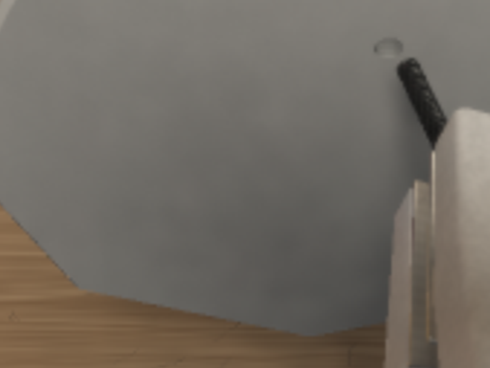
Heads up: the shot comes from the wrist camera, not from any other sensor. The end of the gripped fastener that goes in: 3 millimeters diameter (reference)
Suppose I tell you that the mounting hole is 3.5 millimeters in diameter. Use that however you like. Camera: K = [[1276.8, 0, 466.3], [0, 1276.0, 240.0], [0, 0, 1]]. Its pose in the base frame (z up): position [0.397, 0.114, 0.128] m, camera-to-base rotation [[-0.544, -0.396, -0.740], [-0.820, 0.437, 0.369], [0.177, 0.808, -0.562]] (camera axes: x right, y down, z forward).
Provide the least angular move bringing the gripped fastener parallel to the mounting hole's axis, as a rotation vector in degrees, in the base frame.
[-14, 4, 0]

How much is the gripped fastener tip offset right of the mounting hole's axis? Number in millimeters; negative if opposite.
2.0

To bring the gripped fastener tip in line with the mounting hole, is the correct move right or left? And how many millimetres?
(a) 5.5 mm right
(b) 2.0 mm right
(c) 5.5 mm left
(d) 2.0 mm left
d

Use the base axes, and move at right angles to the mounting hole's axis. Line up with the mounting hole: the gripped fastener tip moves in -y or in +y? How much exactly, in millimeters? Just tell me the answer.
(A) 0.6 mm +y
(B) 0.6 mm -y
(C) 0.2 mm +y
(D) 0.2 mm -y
A

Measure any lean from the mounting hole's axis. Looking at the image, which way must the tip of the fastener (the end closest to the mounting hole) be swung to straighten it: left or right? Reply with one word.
right

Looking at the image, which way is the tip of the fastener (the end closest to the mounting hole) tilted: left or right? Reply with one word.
left

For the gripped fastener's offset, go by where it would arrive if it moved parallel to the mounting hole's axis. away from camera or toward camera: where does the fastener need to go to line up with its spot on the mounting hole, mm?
toward camera, 1.9 mm

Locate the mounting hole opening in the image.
[388, 48]

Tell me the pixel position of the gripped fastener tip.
[407, 66]

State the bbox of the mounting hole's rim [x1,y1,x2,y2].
[374, 38, 403, 58]

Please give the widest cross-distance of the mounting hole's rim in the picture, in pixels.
30

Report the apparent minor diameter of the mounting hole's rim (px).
20

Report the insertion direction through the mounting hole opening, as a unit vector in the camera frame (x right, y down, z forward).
[-0.11, -0.84, 0.53]

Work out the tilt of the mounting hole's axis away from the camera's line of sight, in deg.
49.0

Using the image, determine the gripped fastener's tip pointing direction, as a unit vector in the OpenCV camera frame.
[-0.35, -0.75, 0.56]

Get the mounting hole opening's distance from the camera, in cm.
15.4 cm

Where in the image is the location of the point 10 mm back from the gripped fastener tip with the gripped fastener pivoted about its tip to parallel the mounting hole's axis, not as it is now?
[414, 133]

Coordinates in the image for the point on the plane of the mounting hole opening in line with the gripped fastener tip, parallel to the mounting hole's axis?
[406, 57]
